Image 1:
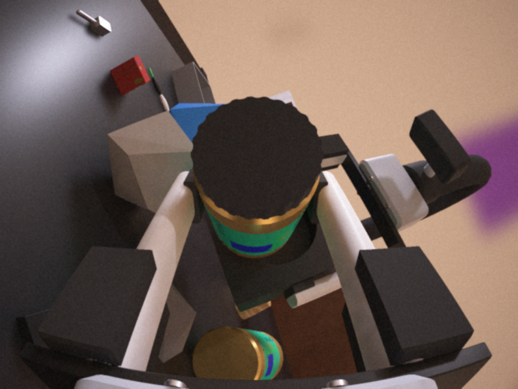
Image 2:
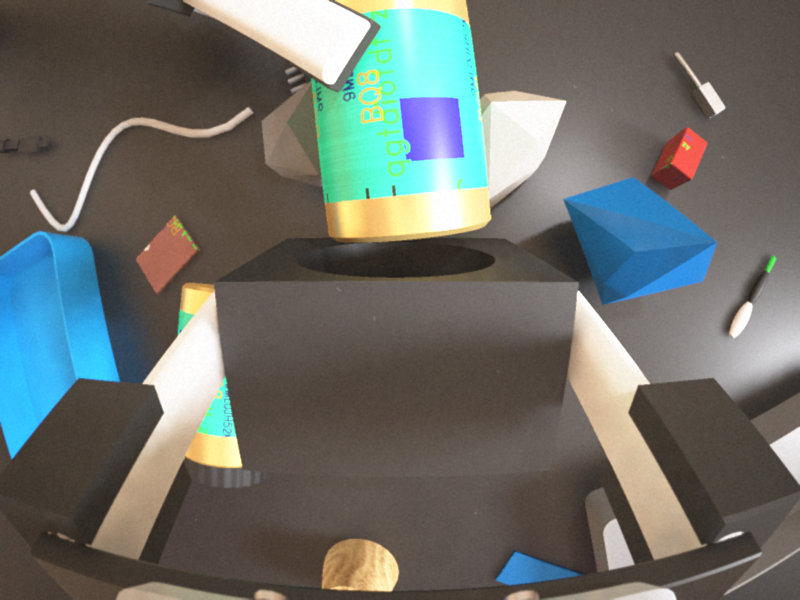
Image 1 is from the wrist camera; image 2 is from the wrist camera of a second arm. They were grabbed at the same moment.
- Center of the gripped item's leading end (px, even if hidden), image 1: [253, 219]
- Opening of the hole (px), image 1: [274, 222]
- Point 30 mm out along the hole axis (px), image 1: [276, 206]
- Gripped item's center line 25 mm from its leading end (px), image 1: [254, 208]
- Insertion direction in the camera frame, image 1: [0.00, 0.47, 0.88]
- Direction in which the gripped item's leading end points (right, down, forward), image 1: [-0.02, 0.37, 0.93]
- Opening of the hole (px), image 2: [395, 256]
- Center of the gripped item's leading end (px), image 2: [410, 230]
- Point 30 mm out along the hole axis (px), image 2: [395, 169]
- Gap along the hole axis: 7.3 mm
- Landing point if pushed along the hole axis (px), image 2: [410, 249]
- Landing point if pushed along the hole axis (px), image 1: [254, 222]
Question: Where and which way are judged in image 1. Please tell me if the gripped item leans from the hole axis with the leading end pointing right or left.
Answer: Left
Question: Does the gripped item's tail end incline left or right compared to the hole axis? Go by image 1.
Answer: Right
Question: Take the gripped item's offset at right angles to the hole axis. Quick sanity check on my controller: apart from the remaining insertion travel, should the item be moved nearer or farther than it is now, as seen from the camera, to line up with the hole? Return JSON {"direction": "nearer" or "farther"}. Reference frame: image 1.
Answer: {"direction": "farther"}
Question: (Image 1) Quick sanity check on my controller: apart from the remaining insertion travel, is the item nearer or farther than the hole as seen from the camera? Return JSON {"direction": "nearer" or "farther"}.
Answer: {"direction": "nearer"}
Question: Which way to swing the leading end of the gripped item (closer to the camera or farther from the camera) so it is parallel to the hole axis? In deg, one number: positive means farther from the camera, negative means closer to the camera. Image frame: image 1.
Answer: -6
